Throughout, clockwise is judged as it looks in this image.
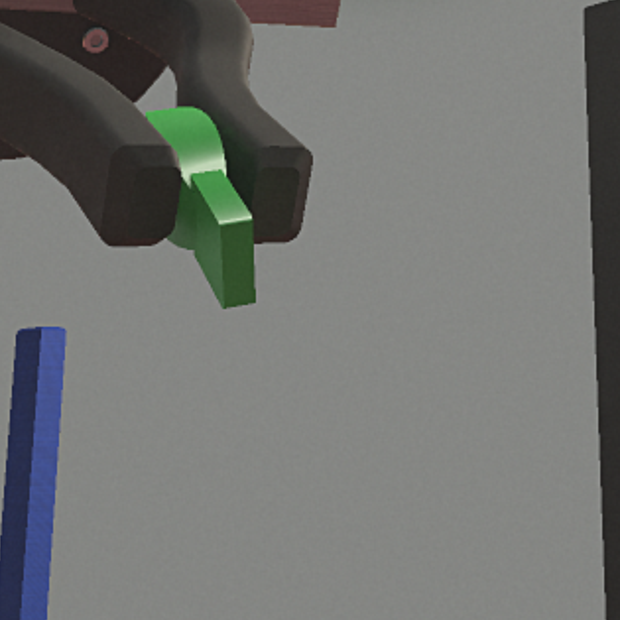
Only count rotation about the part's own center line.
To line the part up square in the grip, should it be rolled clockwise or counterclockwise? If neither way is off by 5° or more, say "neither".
Clockwise
